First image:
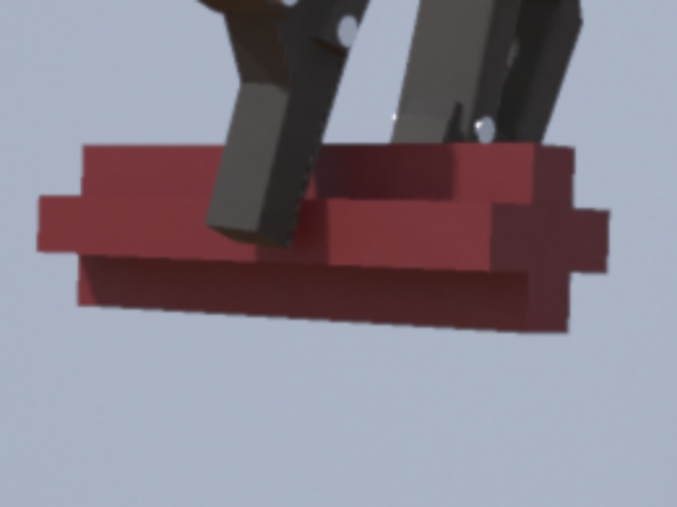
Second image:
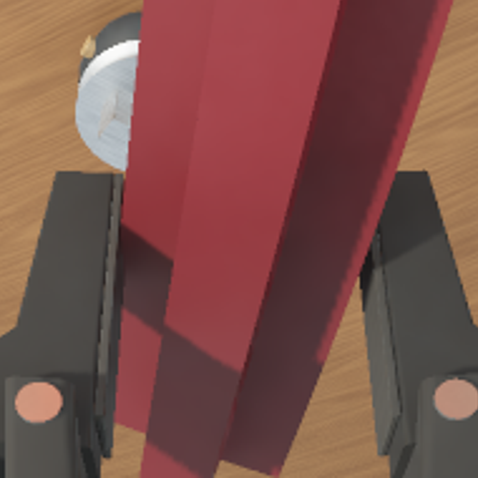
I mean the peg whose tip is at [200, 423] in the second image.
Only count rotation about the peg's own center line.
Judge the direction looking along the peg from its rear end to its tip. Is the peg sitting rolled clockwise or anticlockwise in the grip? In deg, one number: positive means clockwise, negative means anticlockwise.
18
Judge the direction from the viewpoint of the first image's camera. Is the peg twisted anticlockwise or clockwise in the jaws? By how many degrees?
anticlockwise, 18 degrees
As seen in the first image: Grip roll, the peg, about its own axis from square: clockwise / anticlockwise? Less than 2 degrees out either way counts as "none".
anticlockwise
